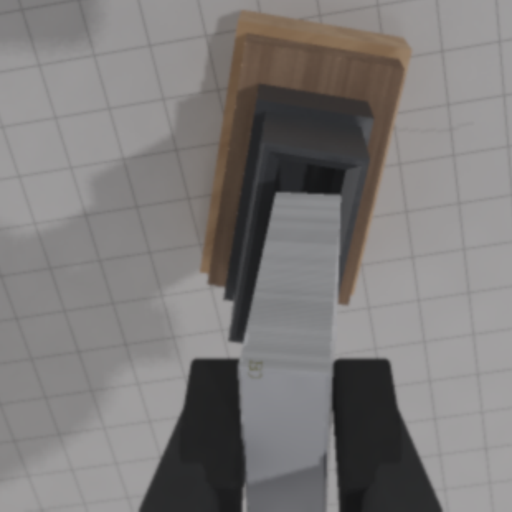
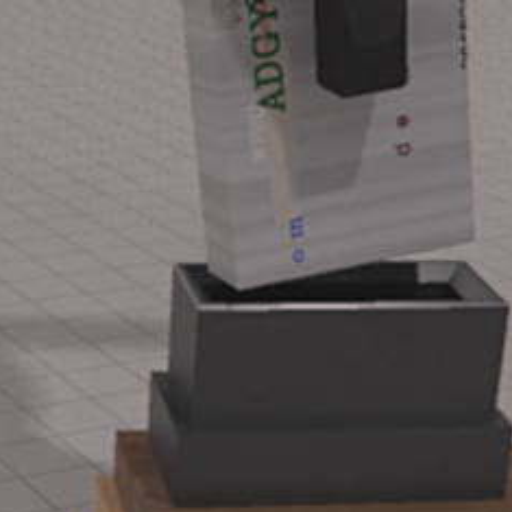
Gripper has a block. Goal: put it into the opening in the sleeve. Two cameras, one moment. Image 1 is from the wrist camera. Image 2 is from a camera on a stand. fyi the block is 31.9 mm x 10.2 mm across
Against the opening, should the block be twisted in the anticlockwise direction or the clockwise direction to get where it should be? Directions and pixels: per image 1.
clockwise
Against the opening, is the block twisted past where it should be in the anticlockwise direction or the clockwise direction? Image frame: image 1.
anticlockwise
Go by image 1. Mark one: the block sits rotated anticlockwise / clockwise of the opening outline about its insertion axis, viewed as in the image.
anticlockwise
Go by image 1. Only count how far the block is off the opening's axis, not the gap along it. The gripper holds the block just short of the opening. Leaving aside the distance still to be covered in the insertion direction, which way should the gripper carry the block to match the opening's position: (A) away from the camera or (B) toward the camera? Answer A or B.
B
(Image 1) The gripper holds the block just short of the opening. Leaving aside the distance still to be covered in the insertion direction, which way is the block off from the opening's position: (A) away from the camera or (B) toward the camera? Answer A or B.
A
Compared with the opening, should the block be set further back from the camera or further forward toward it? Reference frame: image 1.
Further forward
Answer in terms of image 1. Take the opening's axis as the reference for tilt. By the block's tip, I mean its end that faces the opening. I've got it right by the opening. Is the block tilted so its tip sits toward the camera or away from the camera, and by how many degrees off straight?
Tip toward the camera, 7°
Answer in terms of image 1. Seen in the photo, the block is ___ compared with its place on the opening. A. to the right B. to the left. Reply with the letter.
A
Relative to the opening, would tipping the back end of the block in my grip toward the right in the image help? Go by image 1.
Yes
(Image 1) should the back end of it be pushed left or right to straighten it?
right
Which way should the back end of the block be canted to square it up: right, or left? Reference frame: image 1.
It should be canted right.
